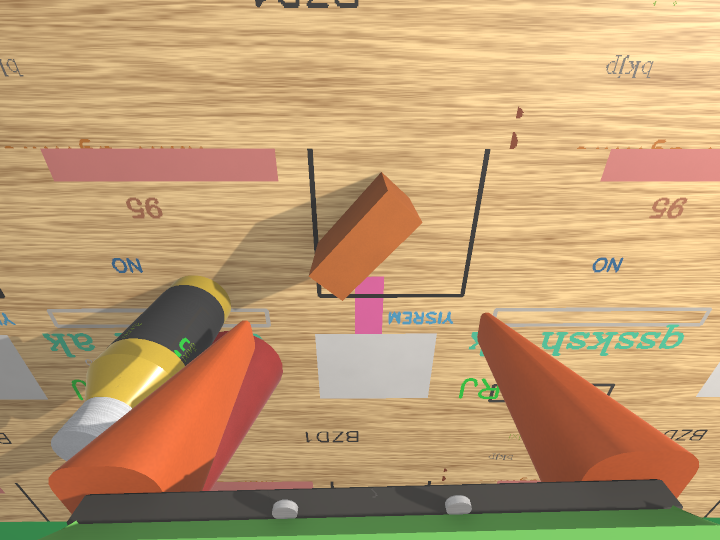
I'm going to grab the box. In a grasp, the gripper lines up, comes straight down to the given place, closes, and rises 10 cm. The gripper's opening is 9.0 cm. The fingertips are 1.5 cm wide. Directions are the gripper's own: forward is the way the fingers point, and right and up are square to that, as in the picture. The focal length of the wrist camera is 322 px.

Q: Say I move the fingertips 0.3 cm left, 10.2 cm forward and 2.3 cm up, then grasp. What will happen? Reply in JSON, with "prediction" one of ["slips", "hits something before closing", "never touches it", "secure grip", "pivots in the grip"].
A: {"prediction": "secure grip"}

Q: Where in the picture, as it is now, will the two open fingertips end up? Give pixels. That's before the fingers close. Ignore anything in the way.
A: (287, 204) and (426, 199)

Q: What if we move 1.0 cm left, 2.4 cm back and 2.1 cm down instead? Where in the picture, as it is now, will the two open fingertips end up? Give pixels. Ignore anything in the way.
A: (218, 422) and (465, 415)

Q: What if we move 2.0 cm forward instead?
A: (265, 305) and (463, 298)

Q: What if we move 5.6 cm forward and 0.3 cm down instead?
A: (283, 274) and (444, 268)

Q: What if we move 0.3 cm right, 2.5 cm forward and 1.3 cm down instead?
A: (279, 322) and (464, 316)

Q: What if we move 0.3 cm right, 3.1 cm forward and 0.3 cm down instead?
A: (279, 297) and (463, 291)

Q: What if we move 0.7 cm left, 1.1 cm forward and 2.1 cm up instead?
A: (234, 275) and (459, 268)

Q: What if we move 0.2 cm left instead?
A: (248, 334) and (475, 327)
